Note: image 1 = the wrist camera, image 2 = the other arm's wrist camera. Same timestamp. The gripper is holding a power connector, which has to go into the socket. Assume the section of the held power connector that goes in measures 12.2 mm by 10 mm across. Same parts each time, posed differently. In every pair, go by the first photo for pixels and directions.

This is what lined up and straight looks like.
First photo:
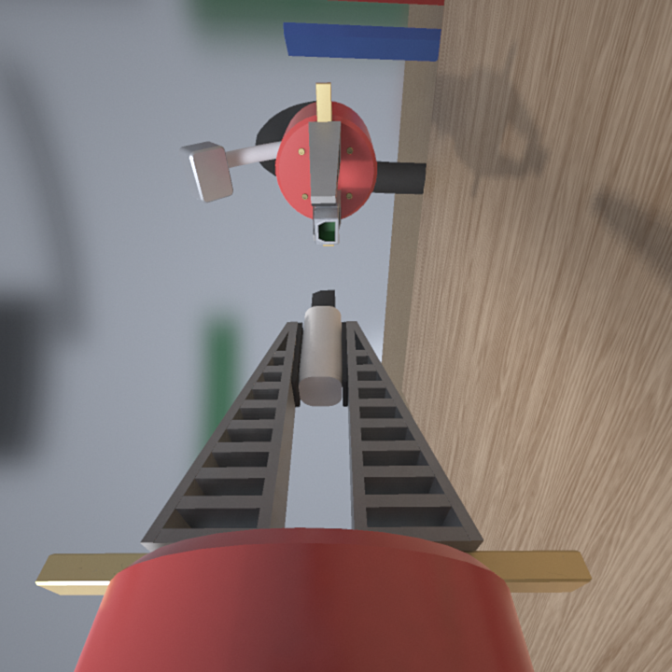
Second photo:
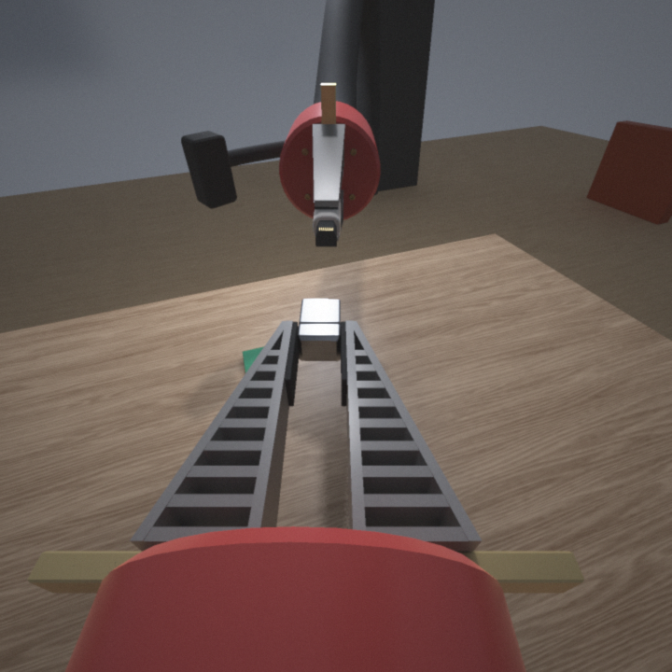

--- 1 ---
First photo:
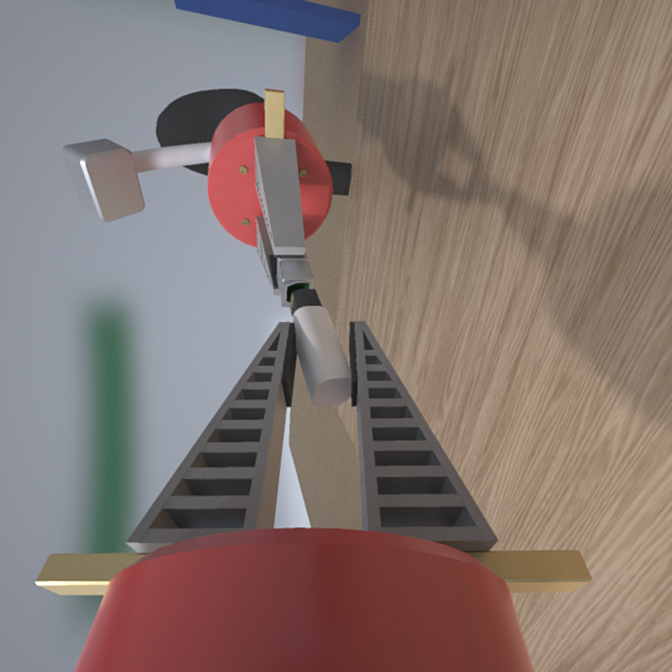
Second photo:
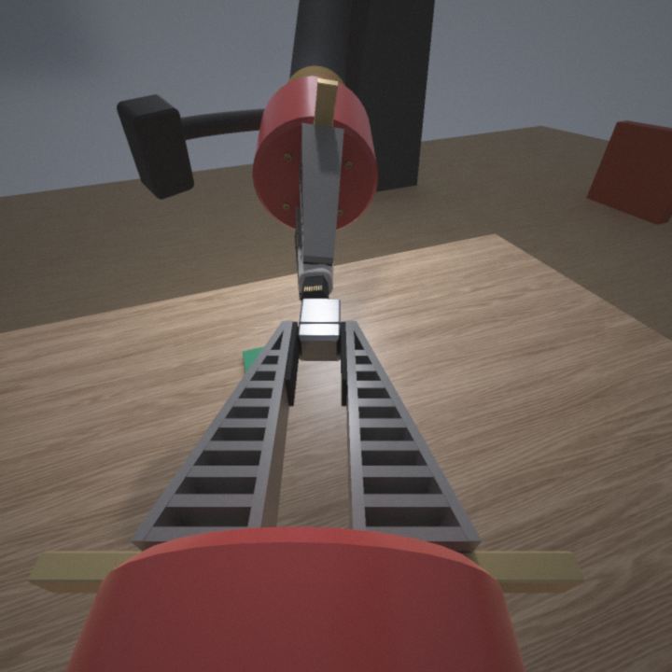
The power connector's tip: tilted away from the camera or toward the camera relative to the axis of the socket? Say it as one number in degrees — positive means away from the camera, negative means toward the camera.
-1
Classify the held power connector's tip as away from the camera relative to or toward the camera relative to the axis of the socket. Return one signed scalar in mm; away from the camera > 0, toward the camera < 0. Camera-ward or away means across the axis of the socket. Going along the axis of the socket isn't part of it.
-4
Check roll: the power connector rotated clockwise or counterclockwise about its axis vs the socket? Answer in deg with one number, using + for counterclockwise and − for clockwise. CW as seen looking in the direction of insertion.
-5
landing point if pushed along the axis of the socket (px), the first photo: [299, 287]
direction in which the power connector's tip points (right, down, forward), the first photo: [-0.28, -0.70, 0.66]
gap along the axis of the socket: 9 mm

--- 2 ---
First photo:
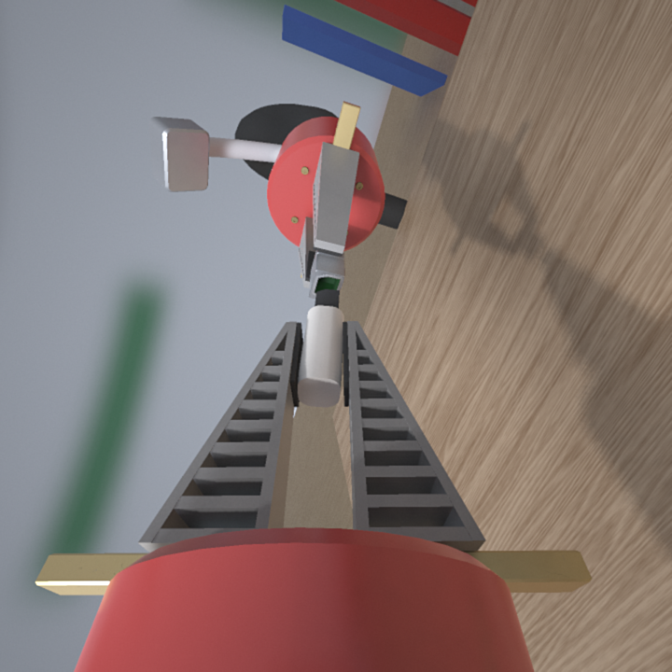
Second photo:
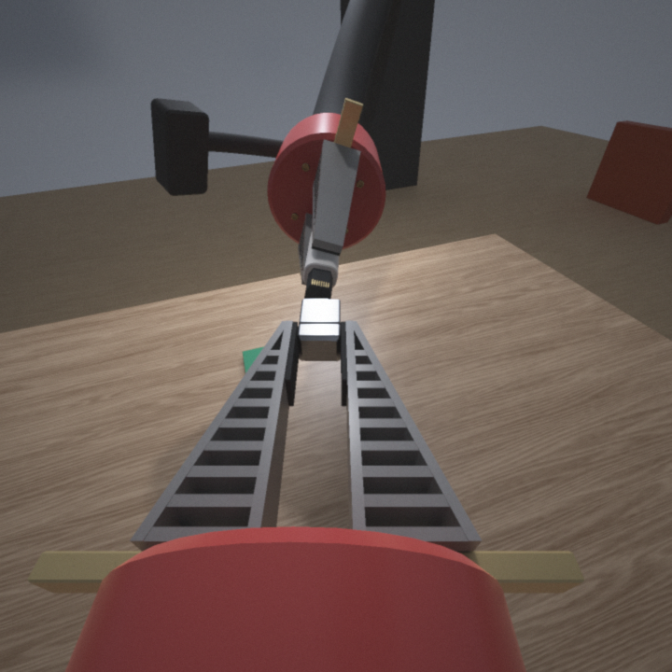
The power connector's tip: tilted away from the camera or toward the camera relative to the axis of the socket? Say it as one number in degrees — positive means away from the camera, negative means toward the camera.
-1
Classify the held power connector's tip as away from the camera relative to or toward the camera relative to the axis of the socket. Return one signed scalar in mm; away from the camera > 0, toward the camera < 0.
-2
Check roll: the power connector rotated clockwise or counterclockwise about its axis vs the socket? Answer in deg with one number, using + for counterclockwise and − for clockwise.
12
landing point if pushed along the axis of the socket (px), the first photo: [327, 284]
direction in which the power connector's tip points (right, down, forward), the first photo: [0.04, -0.69, 0.72]
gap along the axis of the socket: 13 mm

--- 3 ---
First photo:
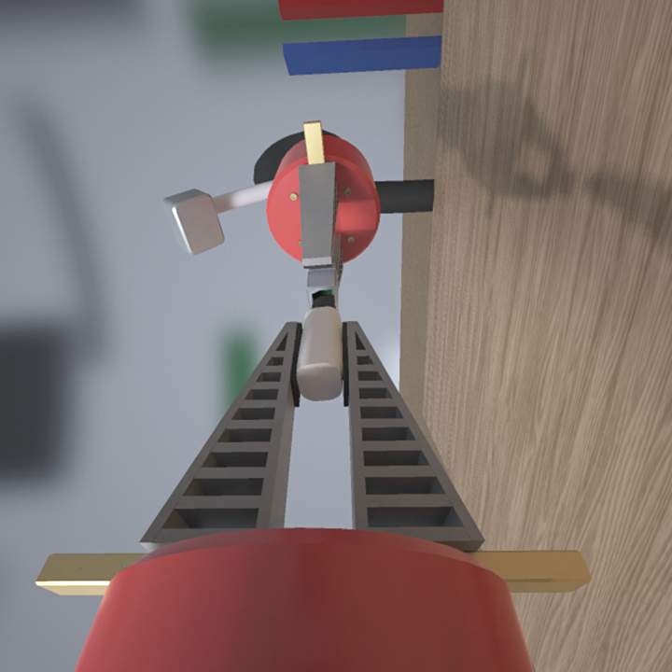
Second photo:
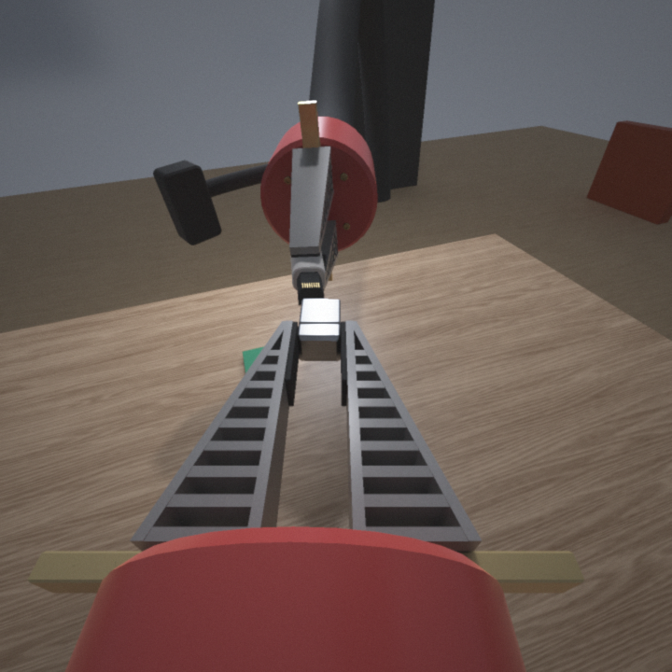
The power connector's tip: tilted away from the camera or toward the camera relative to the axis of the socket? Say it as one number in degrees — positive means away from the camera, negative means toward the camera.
8
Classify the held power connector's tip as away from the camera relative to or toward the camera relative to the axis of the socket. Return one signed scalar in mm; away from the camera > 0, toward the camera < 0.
-6
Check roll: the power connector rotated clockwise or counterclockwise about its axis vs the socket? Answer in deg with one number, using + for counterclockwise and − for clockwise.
2
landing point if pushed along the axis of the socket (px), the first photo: [325, 291]
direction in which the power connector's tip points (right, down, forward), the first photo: [0.01, -0.55, 0.83]
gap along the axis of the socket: 13 mm

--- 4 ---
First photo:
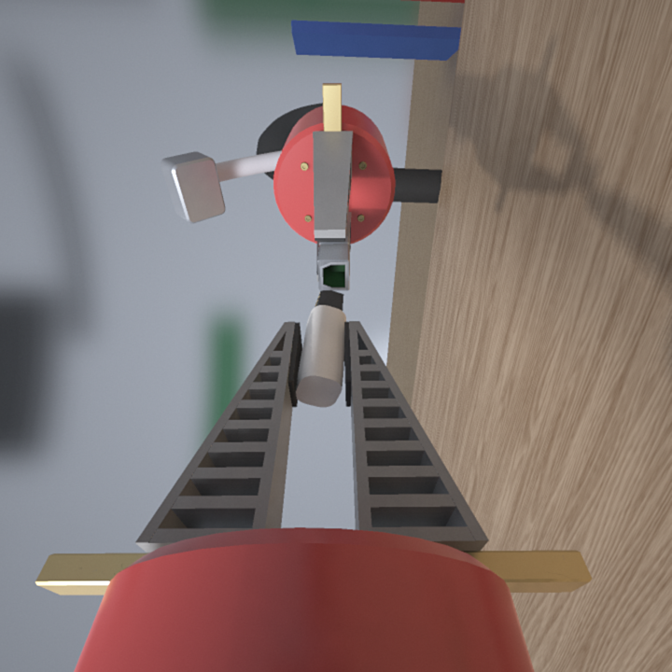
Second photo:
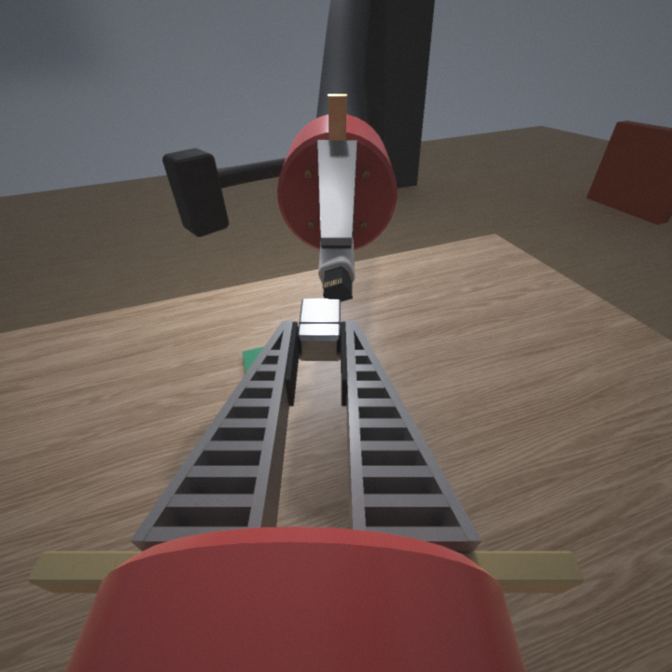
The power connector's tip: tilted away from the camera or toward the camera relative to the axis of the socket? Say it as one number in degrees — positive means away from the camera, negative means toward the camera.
0
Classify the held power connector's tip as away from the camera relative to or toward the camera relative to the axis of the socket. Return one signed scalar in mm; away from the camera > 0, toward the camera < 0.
6
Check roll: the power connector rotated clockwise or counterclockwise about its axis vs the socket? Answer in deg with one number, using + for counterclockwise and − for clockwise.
-19
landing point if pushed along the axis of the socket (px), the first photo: [329, 288]
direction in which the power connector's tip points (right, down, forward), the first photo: [0.05, -0.68, 0.73]
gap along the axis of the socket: 10 mm

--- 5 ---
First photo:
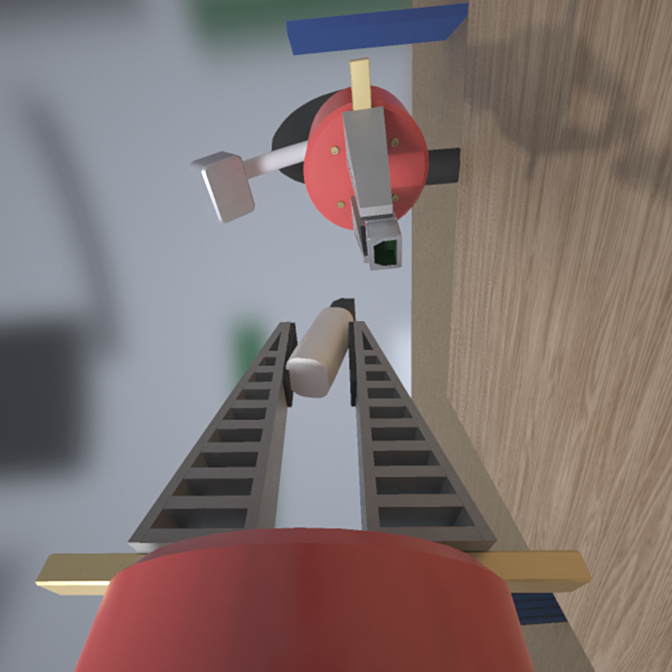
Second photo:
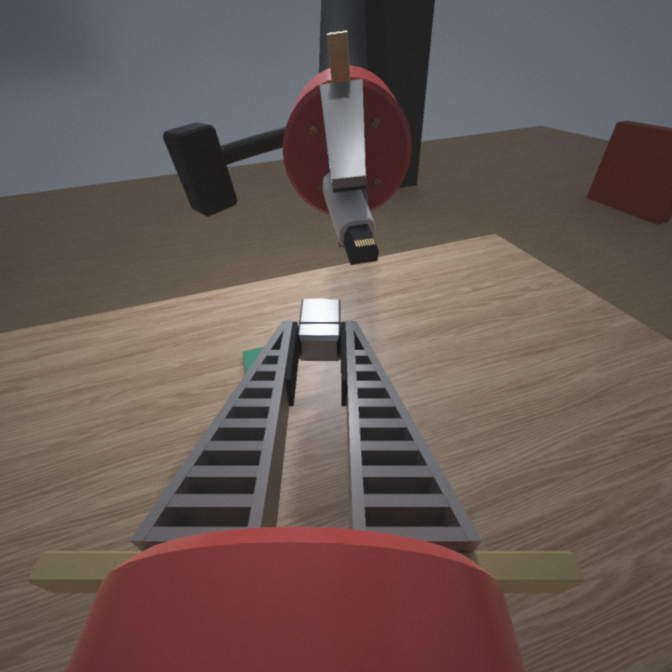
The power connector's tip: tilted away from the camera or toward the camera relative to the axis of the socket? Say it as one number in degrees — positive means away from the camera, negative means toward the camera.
14
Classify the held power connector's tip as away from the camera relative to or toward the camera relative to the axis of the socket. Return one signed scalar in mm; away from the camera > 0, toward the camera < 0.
18
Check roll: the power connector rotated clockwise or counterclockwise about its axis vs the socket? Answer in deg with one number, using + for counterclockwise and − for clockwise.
0
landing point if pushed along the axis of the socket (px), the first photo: [344, 292]
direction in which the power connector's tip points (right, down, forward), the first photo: [0.26, -0.51, 0.82]
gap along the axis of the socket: 13 mm
